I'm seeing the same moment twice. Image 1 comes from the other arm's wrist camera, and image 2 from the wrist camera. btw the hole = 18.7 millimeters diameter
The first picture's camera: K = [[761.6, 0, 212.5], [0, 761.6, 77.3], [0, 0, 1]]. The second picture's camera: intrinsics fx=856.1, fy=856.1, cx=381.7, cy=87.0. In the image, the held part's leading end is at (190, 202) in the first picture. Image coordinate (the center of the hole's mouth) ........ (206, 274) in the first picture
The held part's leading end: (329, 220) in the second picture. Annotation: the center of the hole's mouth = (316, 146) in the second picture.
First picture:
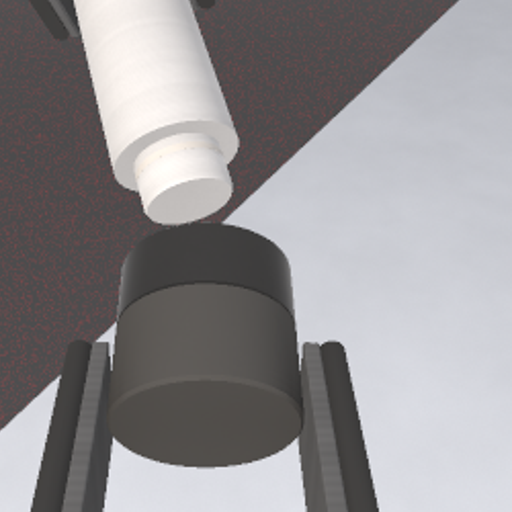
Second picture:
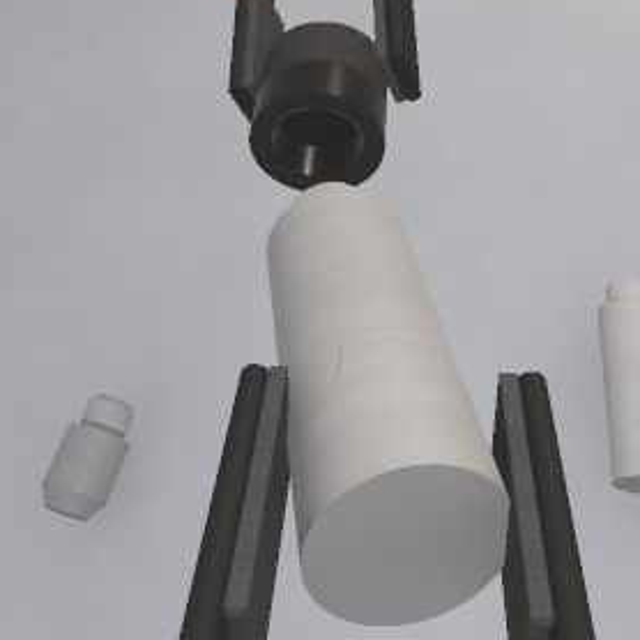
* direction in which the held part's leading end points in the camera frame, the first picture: [0.27, 0.77, -0.58]
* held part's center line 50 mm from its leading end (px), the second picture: (375, 408)
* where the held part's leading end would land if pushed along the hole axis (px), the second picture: (336, 155)
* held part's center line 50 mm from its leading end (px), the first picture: (133, 11)
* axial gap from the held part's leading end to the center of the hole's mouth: 18 mm
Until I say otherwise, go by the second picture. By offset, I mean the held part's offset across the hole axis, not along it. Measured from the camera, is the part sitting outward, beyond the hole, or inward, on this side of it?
Outward
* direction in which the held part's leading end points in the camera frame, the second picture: [-0.18, -0.38, 0.91]
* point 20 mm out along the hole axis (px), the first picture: (206, 183)
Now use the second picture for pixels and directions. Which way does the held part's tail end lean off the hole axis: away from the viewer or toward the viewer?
toward
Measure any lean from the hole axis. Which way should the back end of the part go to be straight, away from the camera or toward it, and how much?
Away from the camera, 17 degrees.
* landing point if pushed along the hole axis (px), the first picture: (187, 285)
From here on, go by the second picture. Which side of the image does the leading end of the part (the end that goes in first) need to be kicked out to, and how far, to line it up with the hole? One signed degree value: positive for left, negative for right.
-10°
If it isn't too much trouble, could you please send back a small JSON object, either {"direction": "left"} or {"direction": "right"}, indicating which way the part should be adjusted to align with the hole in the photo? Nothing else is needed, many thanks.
{"direction": "left"}
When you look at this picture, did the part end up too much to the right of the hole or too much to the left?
right
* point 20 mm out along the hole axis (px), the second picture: (307, 218)
